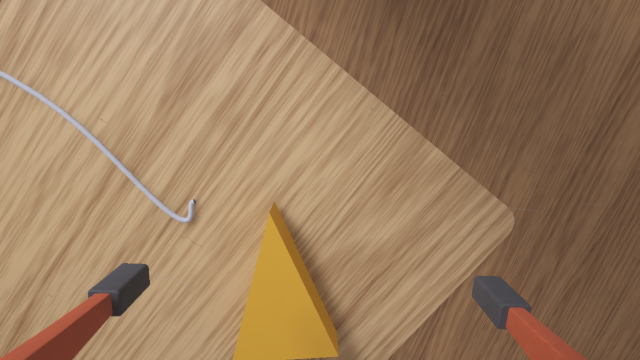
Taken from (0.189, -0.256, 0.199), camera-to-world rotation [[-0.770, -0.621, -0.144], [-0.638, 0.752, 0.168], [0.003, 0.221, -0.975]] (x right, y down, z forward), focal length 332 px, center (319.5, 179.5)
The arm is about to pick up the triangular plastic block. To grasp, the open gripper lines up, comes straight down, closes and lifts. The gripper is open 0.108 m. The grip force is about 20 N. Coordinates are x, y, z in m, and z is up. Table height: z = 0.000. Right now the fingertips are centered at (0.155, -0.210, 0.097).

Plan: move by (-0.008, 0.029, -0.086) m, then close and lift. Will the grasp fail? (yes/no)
no

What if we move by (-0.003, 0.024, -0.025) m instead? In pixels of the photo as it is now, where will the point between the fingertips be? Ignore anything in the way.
(283, 292)

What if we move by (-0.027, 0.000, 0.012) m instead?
(377, 349)

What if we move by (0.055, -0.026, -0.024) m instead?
(241, 111)
